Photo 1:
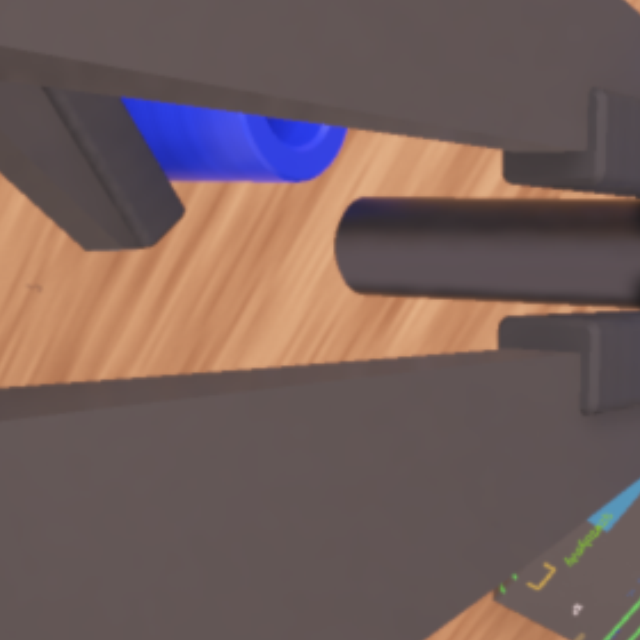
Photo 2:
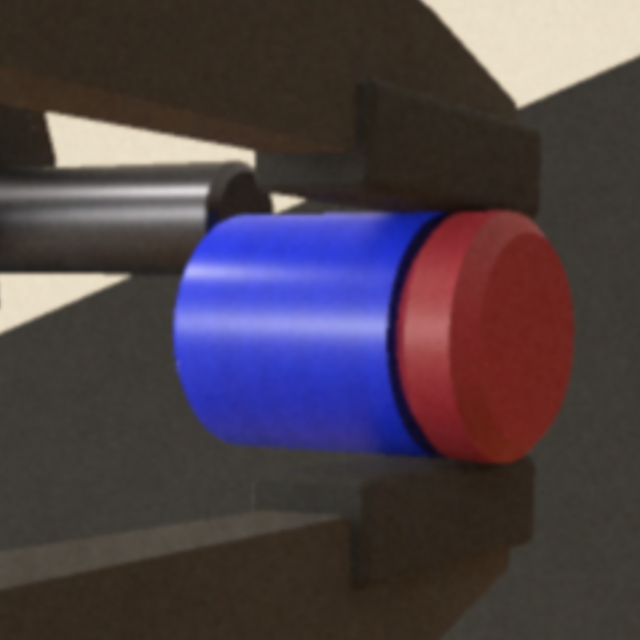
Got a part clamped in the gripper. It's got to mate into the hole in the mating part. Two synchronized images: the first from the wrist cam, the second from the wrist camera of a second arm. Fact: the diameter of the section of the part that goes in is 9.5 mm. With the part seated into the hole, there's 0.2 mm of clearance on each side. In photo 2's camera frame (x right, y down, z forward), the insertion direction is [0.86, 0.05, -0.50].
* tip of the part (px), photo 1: (359,245)
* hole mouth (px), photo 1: (299,95)
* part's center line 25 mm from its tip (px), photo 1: (588,252)
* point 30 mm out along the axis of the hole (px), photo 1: (565,87)
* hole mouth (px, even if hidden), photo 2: (243,330)
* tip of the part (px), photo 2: (247,218)
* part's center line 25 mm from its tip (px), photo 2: (24,221)
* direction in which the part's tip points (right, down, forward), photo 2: [0.86, 0.05, -0.50]
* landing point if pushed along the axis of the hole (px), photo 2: (329,216)
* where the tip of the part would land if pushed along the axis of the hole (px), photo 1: (292,243)
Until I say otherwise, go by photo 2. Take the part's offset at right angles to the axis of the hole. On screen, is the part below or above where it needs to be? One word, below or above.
above
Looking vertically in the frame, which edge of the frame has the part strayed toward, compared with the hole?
The top edge
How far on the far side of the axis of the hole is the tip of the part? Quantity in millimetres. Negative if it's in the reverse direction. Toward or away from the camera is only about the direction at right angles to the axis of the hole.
+12
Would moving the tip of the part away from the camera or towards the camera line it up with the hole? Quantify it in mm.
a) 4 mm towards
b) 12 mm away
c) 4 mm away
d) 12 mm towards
d
